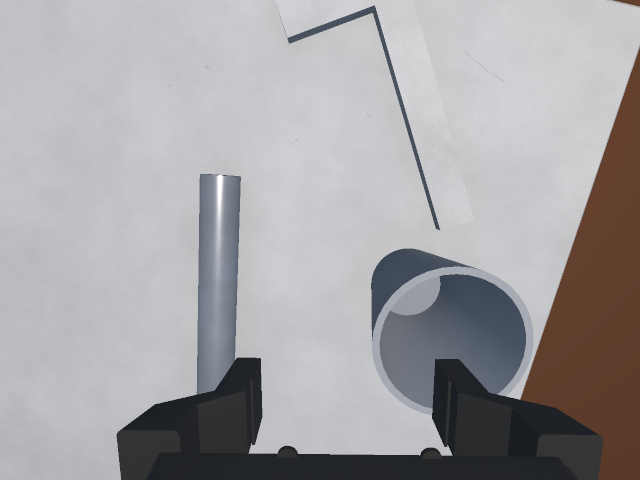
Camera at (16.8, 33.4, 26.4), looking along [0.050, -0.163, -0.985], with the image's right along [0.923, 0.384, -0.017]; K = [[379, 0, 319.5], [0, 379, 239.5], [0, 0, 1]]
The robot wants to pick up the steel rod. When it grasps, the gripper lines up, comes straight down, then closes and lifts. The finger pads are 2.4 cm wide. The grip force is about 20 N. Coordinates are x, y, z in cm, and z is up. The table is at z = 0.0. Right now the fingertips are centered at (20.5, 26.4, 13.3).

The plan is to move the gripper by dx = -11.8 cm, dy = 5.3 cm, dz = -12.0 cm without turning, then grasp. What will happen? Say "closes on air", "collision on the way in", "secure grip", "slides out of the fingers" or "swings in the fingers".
closes on air

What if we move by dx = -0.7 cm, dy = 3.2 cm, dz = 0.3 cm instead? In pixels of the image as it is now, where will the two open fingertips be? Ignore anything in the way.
(273, 308) and (456, 309)

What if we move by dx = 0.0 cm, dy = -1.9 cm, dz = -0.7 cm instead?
(247, 418) and (408, 420)

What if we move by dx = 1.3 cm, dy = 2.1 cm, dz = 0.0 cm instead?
(315, 350) and (491, 351)

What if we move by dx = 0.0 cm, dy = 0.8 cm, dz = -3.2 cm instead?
(280, 332) and (421, 333)
